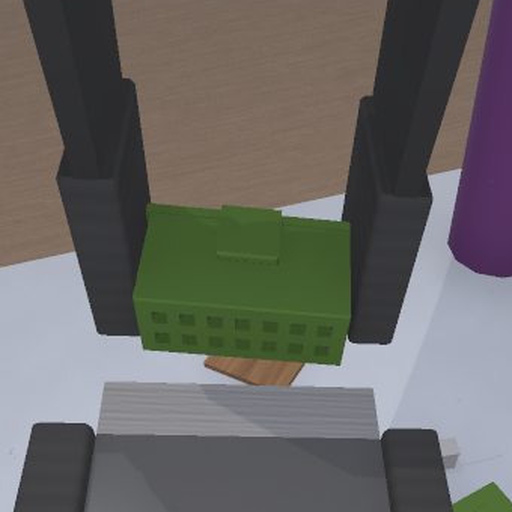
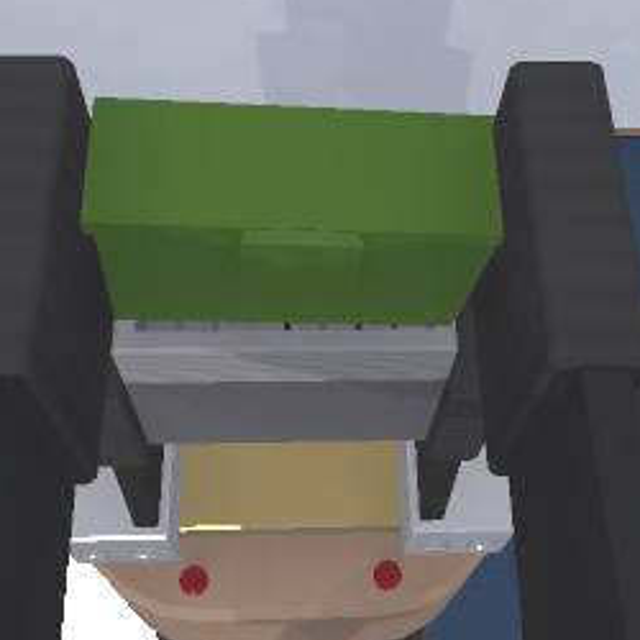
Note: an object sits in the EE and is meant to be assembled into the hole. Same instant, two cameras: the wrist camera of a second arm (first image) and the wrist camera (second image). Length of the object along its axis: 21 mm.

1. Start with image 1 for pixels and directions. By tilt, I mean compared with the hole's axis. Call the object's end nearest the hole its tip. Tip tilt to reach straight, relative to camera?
3° toward the camera.
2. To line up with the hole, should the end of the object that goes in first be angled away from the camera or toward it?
toward
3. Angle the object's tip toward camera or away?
toward
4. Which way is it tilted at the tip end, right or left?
left
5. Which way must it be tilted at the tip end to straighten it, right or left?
right
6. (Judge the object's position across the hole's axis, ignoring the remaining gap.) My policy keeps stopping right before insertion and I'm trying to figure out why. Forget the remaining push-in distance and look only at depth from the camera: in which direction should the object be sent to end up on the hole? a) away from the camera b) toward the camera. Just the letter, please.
a
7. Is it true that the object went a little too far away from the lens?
No
